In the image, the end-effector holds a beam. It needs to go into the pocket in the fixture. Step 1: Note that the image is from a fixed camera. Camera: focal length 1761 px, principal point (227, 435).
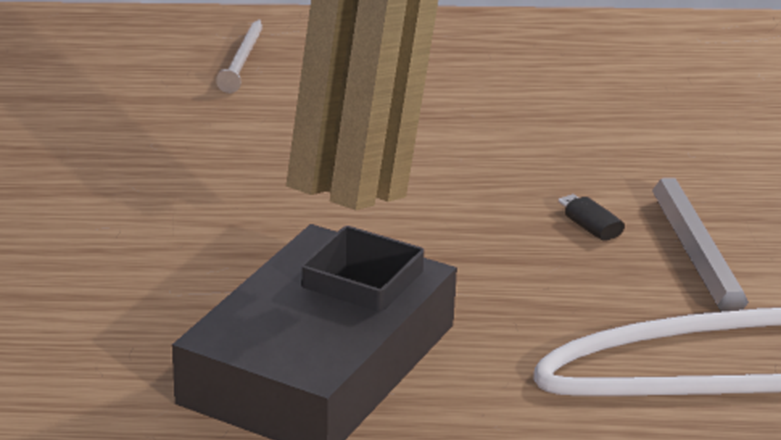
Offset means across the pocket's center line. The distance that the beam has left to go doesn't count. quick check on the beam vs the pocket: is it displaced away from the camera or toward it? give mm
away from the camera, 3.9 mm

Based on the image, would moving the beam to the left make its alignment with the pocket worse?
Yes

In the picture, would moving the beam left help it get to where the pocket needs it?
No

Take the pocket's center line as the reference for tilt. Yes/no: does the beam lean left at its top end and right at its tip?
no

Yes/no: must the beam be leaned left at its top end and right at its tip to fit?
yes

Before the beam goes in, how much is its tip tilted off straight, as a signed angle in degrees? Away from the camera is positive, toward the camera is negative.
-14°
